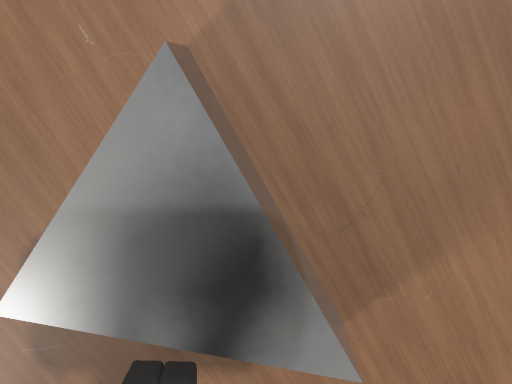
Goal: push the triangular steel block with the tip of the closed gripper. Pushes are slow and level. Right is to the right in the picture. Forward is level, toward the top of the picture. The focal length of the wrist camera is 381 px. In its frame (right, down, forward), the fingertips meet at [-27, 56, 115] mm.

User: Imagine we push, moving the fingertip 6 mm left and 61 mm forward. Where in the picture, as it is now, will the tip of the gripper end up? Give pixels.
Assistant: [120, 183]

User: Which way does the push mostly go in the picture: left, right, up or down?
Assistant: up

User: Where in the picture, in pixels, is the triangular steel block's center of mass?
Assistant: [187, 242]

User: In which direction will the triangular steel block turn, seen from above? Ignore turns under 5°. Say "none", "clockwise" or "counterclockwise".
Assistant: clockwise

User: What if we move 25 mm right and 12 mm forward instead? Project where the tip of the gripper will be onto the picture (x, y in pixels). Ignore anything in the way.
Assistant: [249, 344]
